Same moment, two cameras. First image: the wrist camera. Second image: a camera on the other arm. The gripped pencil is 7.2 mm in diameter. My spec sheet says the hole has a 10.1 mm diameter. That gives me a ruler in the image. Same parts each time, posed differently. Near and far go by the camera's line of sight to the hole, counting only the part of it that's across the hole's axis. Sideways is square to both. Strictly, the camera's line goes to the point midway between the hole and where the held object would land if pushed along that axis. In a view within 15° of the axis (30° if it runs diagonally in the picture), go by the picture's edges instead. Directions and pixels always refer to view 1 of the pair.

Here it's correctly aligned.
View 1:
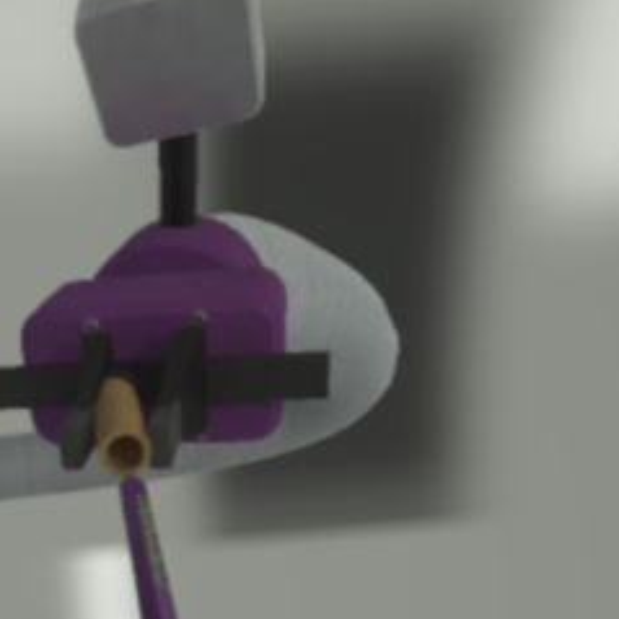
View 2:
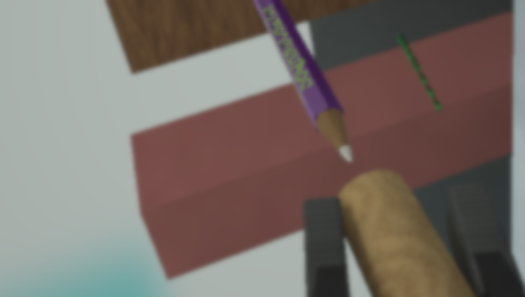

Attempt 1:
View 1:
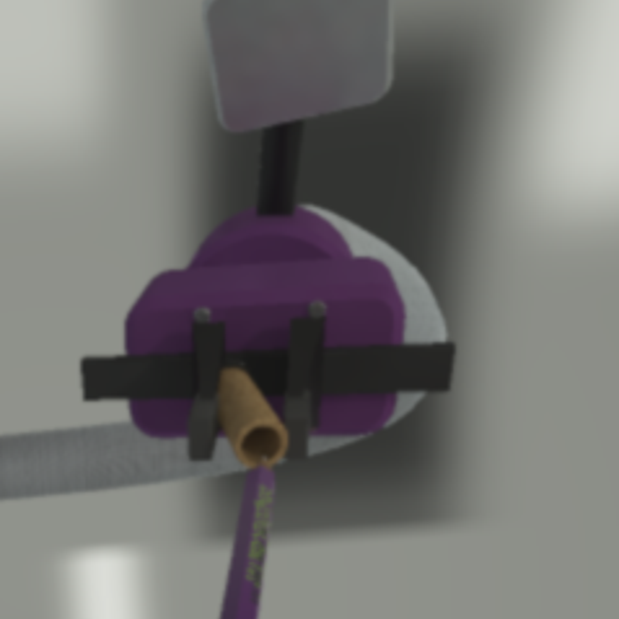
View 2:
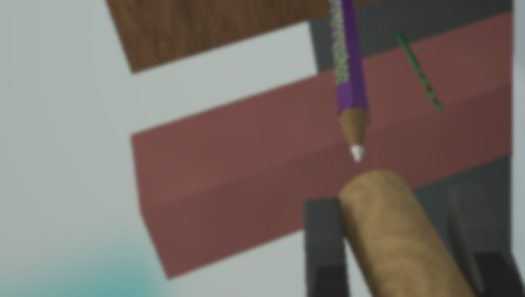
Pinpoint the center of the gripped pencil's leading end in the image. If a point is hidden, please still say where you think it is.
(264, 457)
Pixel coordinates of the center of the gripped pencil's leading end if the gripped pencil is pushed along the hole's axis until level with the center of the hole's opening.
(256, 443)

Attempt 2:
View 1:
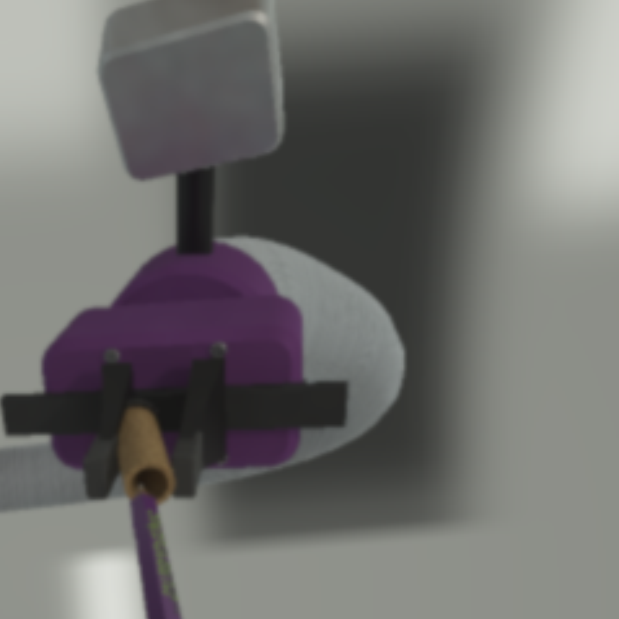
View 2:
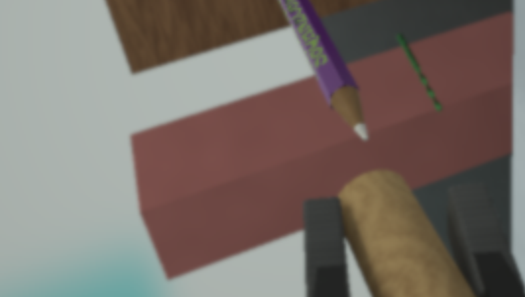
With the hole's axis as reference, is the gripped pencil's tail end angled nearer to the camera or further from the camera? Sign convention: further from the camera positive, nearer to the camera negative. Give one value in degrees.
-2
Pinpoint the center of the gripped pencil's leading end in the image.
(139, 487)
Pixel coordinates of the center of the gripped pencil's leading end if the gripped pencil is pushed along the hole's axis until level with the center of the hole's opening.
(136, 471)
